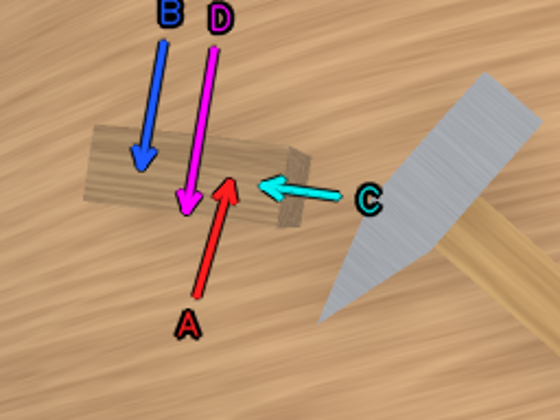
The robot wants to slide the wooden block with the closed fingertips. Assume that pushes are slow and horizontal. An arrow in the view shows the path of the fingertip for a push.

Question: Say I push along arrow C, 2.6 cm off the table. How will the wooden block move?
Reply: It slides along with almost no turn.
